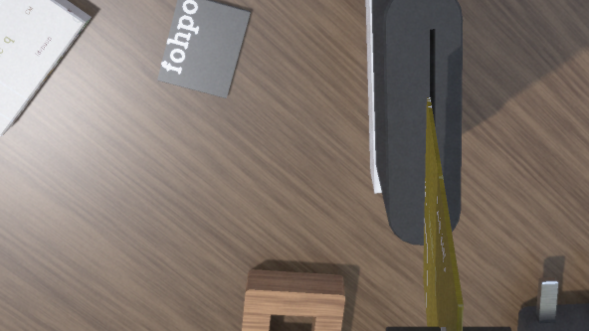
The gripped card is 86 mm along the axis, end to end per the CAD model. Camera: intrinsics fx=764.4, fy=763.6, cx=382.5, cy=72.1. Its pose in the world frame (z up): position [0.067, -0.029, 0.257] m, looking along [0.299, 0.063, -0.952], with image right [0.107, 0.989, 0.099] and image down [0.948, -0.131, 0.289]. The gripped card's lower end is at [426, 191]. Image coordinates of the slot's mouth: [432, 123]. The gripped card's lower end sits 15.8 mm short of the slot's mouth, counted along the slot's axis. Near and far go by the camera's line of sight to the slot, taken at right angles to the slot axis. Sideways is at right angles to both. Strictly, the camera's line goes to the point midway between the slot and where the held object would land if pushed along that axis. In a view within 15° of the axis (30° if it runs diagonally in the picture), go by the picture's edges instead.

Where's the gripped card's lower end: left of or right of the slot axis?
left
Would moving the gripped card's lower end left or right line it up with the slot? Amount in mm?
9 mm right
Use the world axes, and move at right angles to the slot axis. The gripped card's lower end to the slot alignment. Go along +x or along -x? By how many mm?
13 mm -x
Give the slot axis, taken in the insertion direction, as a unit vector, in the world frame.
[0.00, 0.00, -1.00]
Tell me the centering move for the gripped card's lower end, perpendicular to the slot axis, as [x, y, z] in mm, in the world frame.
[-12.8, 5.4, 0.0]
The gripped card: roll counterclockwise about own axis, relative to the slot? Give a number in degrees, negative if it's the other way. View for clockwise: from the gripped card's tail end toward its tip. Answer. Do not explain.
-1.1
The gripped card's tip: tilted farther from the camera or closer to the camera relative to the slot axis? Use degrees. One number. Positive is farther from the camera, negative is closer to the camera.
-0.3
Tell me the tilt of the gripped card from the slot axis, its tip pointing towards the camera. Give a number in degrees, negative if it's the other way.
0.3
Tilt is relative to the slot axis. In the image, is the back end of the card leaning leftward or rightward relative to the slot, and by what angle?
Leftward, 6.2°
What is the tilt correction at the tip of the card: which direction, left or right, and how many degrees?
Left, 6.2°
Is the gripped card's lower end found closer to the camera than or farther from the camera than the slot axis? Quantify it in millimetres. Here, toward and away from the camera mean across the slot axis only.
11 mm farther
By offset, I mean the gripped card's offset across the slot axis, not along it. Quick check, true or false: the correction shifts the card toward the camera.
True
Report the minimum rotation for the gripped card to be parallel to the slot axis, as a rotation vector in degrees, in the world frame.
[-6, -2, 0]
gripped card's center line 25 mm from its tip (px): [432, 241]
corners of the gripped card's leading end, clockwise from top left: [426, 101], [430, 101], [426, 273], [423, 273]
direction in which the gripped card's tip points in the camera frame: [0.00, -0.33, 0.94]
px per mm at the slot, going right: 3.5
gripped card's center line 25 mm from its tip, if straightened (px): [442, 237]
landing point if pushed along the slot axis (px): [417, 167]
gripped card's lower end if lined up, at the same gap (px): [442, 144]
